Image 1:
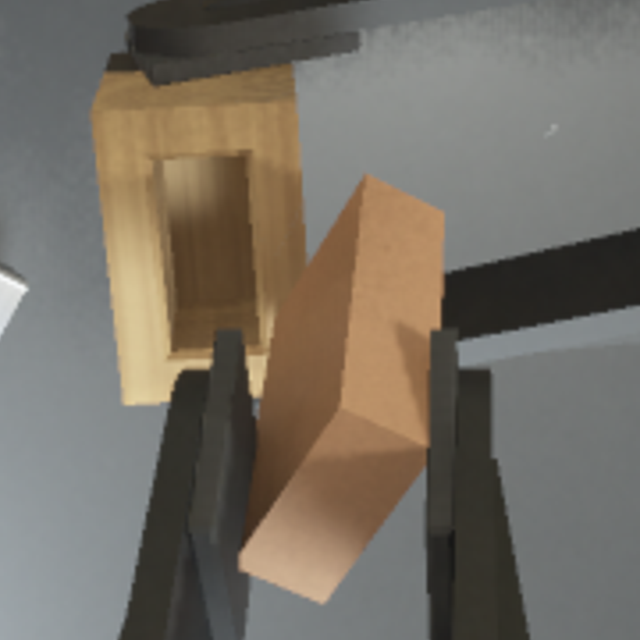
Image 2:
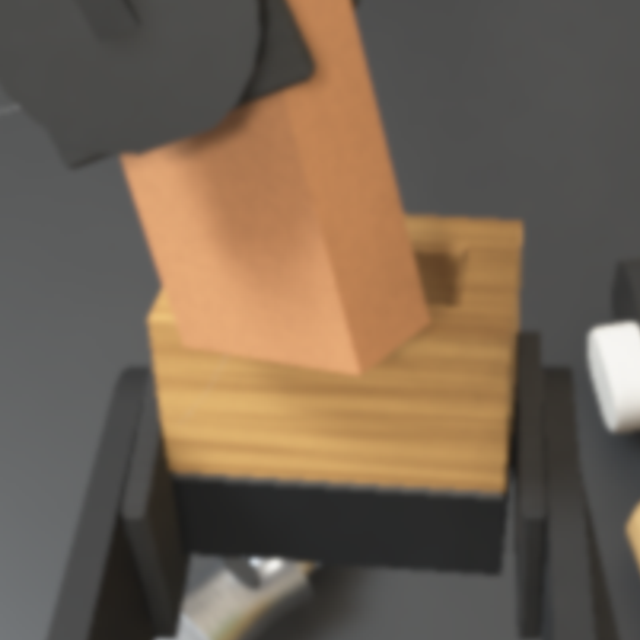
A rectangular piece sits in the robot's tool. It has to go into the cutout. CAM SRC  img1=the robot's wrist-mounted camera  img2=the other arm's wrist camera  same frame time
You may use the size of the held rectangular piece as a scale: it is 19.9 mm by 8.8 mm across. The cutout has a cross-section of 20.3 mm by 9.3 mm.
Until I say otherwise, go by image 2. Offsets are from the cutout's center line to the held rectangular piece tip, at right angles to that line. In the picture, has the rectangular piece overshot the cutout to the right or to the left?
It has overshot to the left.
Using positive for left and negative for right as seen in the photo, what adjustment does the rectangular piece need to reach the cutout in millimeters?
-3.8 mm
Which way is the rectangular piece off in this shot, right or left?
It's off to the left.
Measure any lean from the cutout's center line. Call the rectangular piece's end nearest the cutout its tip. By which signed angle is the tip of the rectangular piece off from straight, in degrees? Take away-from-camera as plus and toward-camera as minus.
-10°
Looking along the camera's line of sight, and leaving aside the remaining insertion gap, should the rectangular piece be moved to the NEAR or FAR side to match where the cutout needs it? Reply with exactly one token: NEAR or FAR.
FAR
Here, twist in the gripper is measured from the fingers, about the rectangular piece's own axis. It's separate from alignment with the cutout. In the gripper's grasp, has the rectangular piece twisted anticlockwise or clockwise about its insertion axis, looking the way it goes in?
Clockwise
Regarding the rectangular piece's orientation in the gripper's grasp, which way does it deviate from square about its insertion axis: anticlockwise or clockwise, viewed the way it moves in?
Clockwise
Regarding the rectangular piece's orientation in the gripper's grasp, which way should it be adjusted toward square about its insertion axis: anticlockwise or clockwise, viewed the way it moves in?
Anticlockwise
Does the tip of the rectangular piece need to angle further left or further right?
Further left
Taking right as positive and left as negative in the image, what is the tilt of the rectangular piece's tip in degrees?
12°
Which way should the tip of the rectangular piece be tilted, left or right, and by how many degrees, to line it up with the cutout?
Left, 12 degrees
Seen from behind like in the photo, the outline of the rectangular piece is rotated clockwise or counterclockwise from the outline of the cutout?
clockwise
